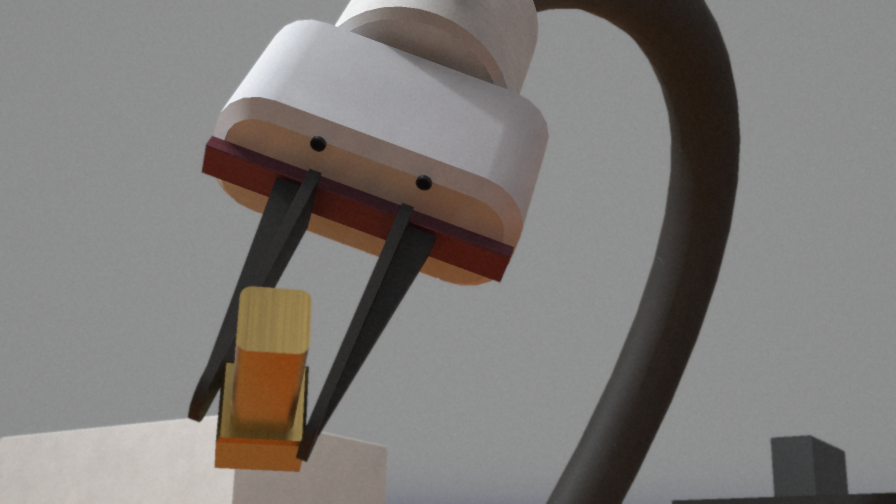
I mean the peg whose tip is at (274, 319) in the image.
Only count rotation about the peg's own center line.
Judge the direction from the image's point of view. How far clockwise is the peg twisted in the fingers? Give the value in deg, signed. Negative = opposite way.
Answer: -18
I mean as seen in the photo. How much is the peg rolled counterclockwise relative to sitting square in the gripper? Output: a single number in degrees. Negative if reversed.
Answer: 18
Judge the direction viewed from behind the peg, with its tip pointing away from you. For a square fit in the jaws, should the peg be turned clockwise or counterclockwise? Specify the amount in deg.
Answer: 18 degrees counterclockwise
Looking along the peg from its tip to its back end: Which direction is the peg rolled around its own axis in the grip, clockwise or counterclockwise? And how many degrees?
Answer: 18 degrees counterclockwise
